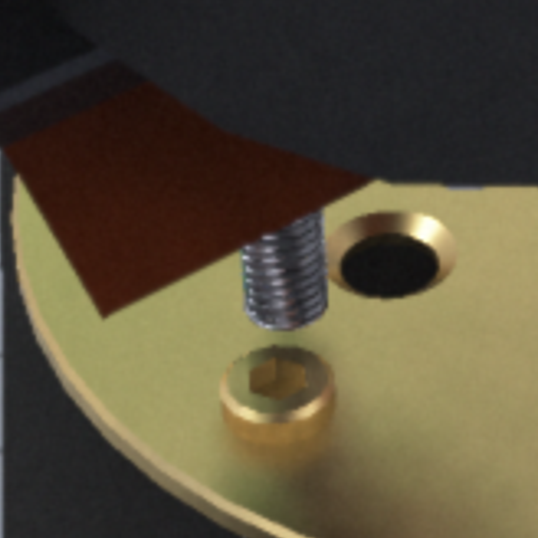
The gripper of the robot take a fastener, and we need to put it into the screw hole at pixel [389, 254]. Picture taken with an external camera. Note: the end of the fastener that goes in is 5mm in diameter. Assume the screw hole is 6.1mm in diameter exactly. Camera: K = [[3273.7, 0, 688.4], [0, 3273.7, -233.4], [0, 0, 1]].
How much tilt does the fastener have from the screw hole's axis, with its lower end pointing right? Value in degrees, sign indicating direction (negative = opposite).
+1
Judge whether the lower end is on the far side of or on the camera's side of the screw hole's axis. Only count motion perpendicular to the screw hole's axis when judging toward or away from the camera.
Camera's side
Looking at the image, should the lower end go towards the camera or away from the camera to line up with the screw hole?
Away
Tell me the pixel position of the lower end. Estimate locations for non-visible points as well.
[287, 306]
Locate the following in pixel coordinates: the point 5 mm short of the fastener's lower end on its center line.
[282, 239]
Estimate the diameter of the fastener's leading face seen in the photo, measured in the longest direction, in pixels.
83 px
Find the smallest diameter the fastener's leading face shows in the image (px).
53 px
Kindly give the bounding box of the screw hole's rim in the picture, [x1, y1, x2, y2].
[339, 222, 439, 287]
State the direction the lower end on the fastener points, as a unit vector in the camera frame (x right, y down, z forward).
[-0.01, 0.86, 0.52]
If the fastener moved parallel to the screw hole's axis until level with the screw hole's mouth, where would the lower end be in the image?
[288, 336]
